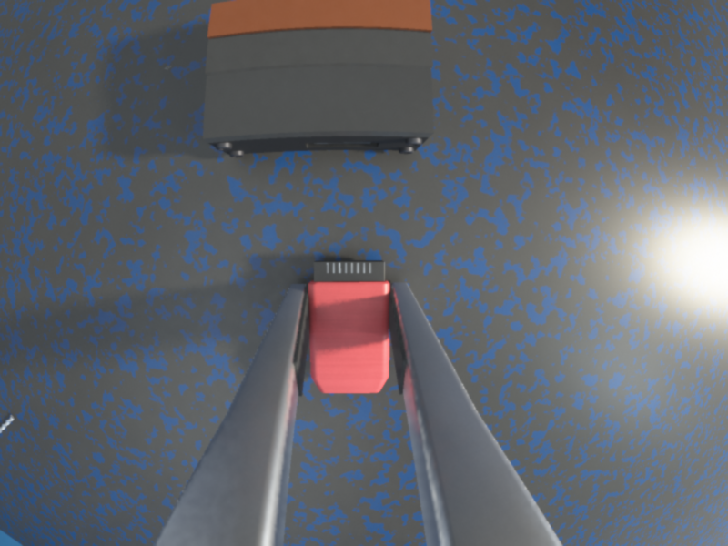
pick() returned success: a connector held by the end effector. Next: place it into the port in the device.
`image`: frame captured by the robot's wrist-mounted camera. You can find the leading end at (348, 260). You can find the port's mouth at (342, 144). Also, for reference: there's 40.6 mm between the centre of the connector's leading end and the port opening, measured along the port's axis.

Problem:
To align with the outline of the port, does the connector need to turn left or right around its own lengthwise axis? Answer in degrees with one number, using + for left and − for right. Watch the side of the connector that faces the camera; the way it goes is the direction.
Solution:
0
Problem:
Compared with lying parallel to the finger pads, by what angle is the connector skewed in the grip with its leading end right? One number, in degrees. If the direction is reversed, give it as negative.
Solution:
0
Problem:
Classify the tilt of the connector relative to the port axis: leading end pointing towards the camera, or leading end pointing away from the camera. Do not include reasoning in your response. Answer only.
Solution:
Away
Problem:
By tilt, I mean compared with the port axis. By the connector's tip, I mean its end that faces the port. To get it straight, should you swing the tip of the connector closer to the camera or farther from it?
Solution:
closer
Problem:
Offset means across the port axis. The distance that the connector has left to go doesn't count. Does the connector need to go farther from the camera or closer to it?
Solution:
Closer to the camera, by 3.4 mm.
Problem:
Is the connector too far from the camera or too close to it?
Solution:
Too far from the camera, by 3.4 mm.
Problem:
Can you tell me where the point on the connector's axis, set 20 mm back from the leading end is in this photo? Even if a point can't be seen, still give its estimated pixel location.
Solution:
(349, 316)
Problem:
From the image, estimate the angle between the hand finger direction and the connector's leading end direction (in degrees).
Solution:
65
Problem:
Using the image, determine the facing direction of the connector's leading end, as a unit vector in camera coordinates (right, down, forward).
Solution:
[0.00, -1.00, -0.08]
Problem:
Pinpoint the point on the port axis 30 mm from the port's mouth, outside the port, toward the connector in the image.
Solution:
(342, 231)
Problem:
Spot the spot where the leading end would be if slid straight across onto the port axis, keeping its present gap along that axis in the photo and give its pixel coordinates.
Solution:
(343, 262)
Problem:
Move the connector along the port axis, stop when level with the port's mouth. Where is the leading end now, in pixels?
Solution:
(348, 146)
